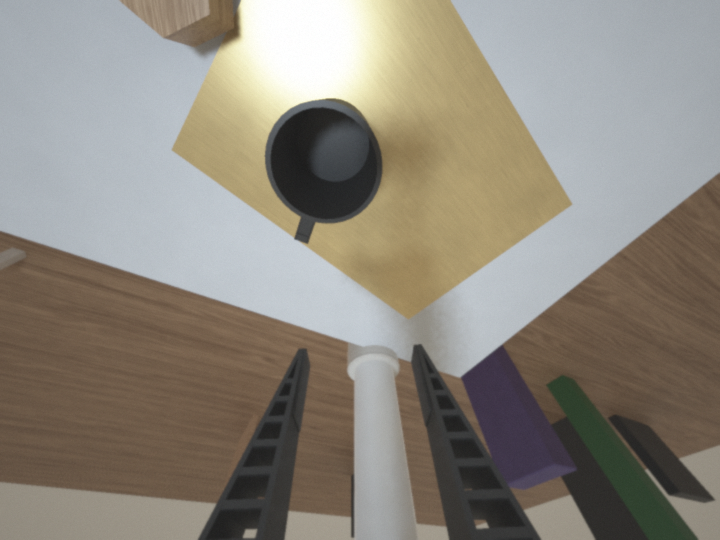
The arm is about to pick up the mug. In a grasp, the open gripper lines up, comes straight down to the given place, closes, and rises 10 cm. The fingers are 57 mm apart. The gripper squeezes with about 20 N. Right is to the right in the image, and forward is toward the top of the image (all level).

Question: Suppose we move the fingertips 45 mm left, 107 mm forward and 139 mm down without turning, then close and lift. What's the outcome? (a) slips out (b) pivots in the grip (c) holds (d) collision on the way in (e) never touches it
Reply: d

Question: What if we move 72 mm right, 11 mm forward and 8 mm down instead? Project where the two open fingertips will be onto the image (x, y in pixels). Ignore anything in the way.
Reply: [438, 329] and [540, 326]

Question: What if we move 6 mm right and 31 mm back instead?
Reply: [323, 387] and [415, 384]
